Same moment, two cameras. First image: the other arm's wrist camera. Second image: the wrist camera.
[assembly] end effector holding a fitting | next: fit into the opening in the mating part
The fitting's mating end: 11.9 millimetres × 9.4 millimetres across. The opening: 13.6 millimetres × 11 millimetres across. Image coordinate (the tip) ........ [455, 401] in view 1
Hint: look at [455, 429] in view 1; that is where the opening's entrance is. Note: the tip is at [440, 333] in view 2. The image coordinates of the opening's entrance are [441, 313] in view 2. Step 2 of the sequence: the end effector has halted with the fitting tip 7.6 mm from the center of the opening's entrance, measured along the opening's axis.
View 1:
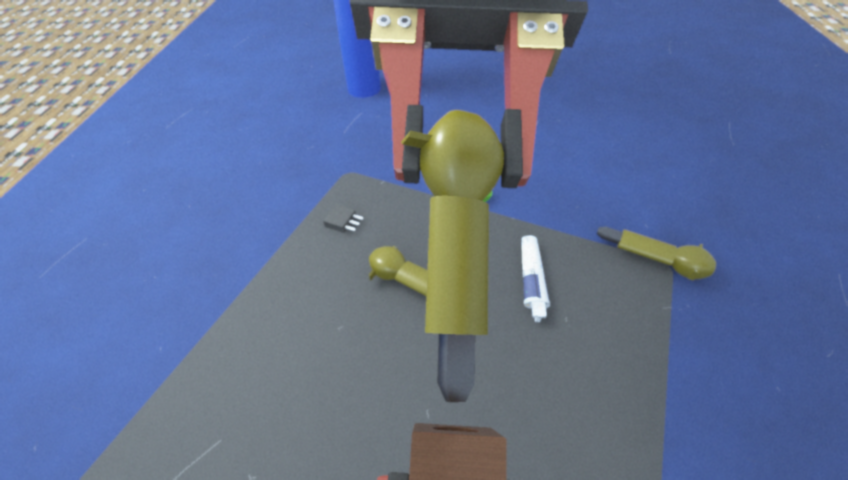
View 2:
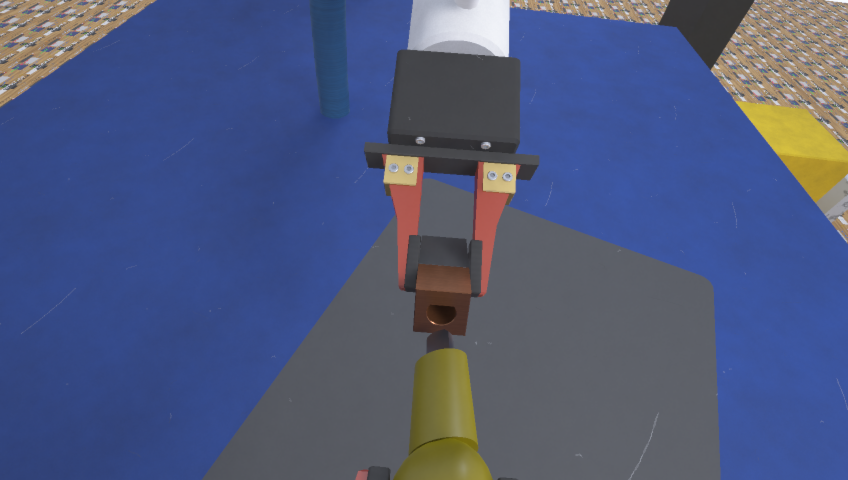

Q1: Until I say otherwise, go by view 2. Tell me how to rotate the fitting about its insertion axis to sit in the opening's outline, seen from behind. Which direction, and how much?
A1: Clockwise, 23 degrees
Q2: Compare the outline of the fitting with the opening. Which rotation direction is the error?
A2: Counterclockwise
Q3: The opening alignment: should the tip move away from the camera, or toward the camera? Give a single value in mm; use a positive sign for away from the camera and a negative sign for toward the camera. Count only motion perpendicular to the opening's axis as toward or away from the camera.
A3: -5.8
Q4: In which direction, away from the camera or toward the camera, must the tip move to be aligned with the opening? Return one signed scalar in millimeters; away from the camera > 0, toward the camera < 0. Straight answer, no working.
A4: -5.8
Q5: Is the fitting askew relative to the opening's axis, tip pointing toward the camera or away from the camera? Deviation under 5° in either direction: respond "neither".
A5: Away
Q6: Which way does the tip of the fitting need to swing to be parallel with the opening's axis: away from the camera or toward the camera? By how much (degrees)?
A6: Toward, 8°
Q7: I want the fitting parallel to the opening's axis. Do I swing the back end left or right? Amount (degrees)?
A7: Left, 1°
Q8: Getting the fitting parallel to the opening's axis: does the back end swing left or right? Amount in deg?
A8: Left, 1°
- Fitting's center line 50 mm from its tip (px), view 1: [459, 245]
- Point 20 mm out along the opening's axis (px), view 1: [457, 359]
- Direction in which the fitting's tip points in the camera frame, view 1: [-0.04, 0.98, -0.19]
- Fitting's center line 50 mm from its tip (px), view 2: [442, 415]
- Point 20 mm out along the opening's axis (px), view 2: [440, 343]
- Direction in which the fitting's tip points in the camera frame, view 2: [0.02, -0.34, 0.94]
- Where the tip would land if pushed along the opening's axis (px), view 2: [440, 323]
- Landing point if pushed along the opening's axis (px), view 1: [454, 427]
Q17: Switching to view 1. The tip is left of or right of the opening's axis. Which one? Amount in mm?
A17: Left, 0.4 mm
